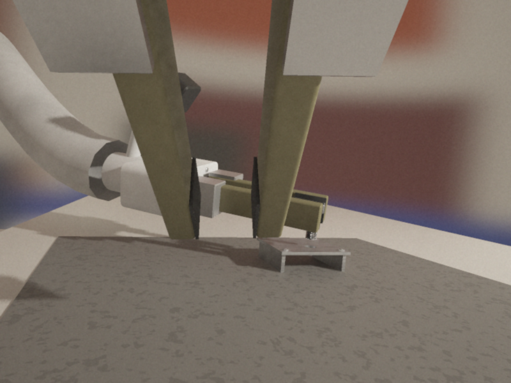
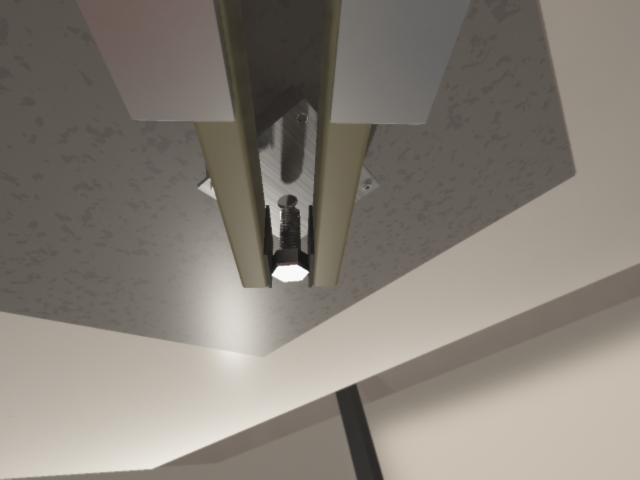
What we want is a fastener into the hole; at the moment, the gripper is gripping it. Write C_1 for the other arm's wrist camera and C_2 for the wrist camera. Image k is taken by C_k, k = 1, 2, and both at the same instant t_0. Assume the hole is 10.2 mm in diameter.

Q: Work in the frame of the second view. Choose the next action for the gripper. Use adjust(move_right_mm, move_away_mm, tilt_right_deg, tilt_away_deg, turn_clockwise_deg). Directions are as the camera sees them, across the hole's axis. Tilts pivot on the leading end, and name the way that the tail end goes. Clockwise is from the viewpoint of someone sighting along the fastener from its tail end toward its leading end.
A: adjust(-0.1, 0.8, 11, -4, 0)

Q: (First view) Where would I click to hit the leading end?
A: (310, 238)

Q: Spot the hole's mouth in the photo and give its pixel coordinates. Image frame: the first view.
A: (310, 246)

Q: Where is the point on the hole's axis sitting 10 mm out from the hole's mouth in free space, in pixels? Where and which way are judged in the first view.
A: (311, 235)

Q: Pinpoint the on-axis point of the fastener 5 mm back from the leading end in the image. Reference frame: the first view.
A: (311, 232)

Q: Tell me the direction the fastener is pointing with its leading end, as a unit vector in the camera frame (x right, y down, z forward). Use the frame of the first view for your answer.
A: [-0.11, 0.96, 0.25]

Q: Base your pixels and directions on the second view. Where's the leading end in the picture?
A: (290, 211)

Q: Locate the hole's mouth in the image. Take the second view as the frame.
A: (287, 202)

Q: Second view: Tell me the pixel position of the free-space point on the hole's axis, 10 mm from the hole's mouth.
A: (291, 216)

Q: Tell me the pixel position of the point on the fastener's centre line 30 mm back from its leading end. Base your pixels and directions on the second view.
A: (290, 266)

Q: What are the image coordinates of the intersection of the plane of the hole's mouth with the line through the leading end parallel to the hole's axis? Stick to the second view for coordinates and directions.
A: (287, 201)

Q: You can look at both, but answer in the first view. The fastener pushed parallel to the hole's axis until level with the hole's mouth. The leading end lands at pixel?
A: (309, 246)
